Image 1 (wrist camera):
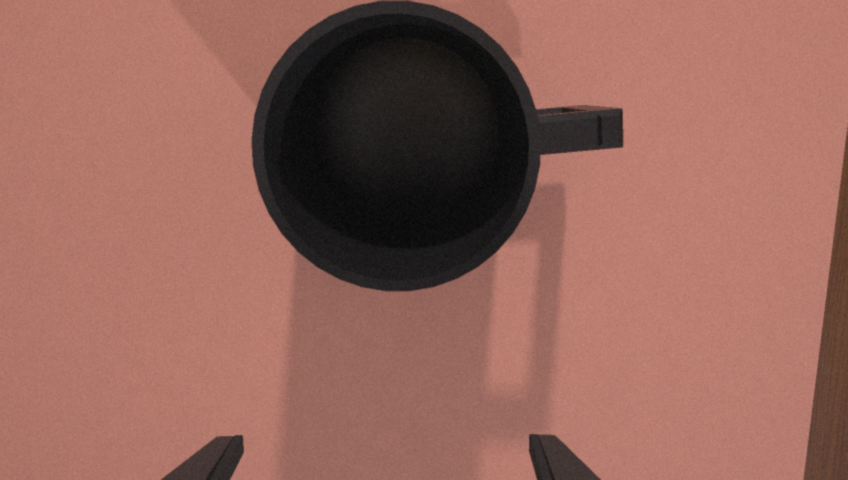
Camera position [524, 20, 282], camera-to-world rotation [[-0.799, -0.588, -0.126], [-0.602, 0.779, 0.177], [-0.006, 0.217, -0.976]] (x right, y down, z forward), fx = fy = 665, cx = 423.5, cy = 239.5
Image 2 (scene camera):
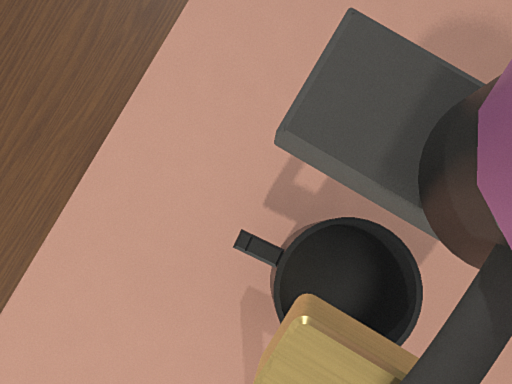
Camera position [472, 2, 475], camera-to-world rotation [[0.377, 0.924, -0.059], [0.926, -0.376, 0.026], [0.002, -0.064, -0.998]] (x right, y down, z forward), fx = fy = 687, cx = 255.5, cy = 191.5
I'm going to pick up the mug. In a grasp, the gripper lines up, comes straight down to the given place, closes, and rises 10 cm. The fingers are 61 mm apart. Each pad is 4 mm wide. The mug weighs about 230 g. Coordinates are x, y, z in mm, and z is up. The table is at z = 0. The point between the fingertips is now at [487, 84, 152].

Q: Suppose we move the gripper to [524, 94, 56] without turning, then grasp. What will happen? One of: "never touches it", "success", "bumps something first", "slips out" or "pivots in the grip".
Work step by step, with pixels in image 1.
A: Open fingertips: [212, 264] and [386, 263]
Their height above the table: 56 mm
Way in: a finger hits the mug at [384, 284].
Answer: bumps something first

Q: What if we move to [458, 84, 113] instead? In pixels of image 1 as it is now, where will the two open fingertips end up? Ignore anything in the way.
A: [367, 427] and [587, 426]

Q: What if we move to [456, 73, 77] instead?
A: [400, 354] and [587, 353]

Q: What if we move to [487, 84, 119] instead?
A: [275, 378] and [508, 376]
